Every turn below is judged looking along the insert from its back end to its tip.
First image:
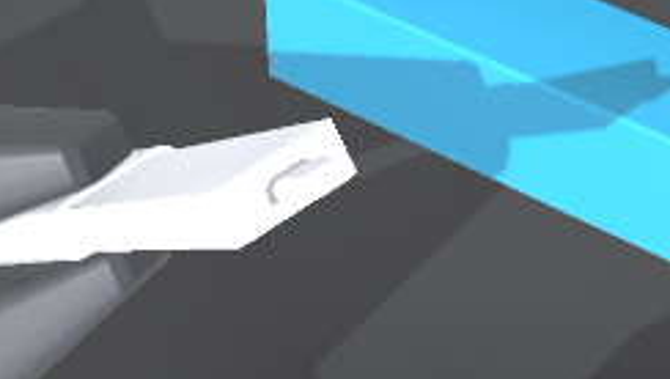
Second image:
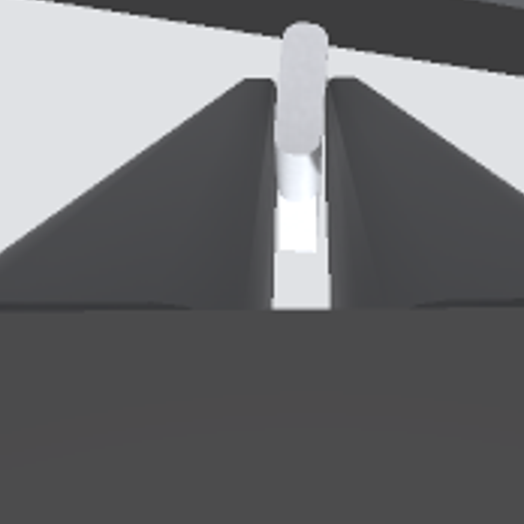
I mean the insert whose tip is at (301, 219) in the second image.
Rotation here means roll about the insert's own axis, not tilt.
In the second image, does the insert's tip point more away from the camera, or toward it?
Away
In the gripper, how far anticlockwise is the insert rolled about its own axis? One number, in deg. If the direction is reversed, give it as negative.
-5
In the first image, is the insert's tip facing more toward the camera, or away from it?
Toward
